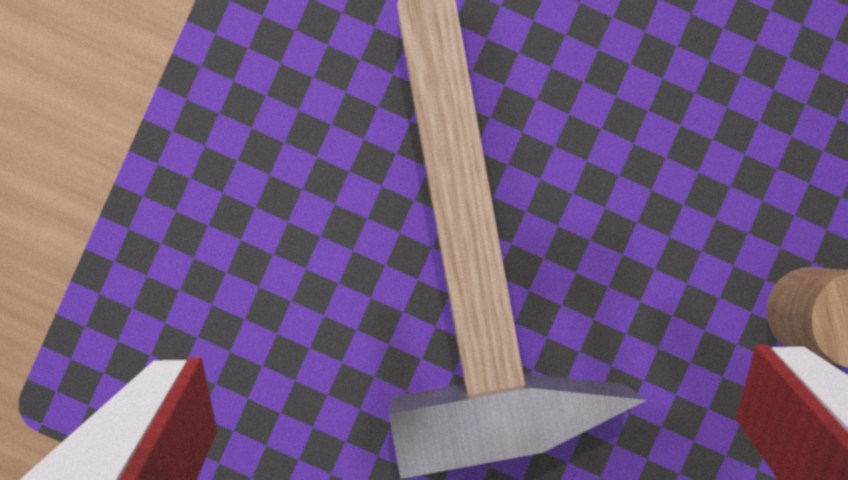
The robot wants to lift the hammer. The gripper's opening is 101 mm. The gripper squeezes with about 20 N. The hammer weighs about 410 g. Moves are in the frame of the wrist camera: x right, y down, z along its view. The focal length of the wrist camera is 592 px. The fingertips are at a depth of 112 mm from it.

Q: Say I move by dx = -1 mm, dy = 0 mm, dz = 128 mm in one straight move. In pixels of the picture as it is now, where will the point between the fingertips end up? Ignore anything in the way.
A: (447, 307)

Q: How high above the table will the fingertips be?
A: 9 mm

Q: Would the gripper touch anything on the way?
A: No.
